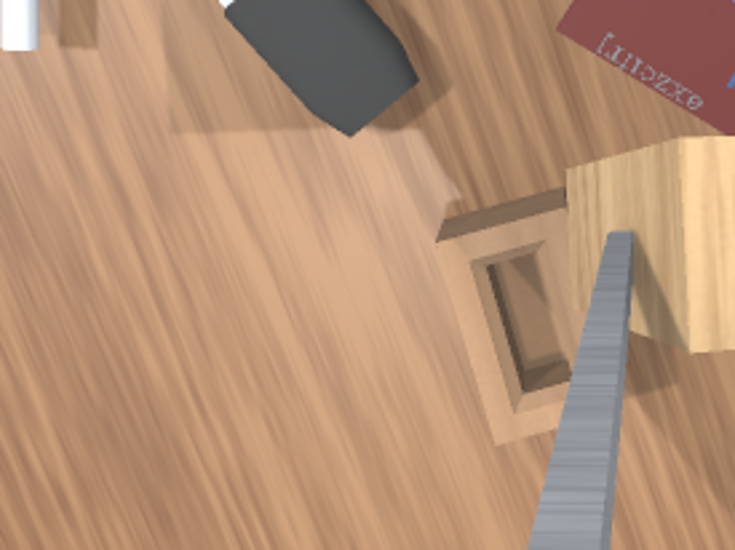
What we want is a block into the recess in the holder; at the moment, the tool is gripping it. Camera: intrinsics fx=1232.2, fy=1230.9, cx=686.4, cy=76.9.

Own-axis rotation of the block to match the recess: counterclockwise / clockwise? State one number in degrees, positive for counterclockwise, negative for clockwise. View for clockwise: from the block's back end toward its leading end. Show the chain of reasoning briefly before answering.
Across its leading end, its midline runs from [588, 168] to [594, 306]
Matched to the recess, that would run from [572, 171] to [610, 303]
So it's rolled about 14° clockwise
Answer: 14
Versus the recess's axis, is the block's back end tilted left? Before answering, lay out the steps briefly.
Leading end at [591, 237]
50 mm back along its center line: [682, 240]
If it were straight, that would be at [608, 370]
The difference has a component of 78.0 px right
At about 10.19 px/mm, that's 78.0 / 10.19 = 7.7 mm
Its back end leans asin(7.7 / 50) = 9° that way, so its leading end points left
Answer: no
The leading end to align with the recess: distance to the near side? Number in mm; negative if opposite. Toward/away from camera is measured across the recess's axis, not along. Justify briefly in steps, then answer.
Leading end at [591, 237], recess at [529, 327]
Gap along the axis ≈ 6.9 mm
Pushed straight in, it lands at [589, 224]
Its miss has a component of 100.6 px to the near side
Scale that way ≈ 6.75 px/mm
Offset = 100.6 / 6.75 = 14.9 mm
Answer: -14.9
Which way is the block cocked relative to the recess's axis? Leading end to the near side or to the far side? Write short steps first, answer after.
Leading end at [591, 237]
50 mm back along its center line: [682, 240]
If it were straight, that would be at [608, 370]
The difference has a component of 119.2 px to the near side
At about 9.84 px/mm, that's 119.2 / 9.84 = 12.1 mm
Its back end leans asin(12.1 / 50) = 14° that way, so its leading end points to the far side
Answer: far side
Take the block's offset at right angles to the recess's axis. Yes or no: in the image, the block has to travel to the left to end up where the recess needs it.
Yes
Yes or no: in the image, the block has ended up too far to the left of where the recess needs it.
No
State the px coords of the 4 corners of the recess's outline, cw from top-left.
[484, 269], [537, 255], [574, 384], [522, 399]
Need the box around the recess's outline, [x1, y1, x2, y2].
[484, 255, 574, 399]
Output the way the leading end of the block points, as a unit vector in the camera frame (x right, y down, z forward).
[-0.25, 0.12, 0.96]
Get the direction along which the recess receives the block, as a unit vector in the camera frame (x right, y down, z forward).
[-0.11, -0.13, 0.99]
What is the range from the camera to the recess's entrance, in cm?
18.2 cm
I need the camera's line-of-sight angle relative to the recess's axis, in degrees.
19°
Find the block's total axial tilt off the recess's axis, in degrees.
17°
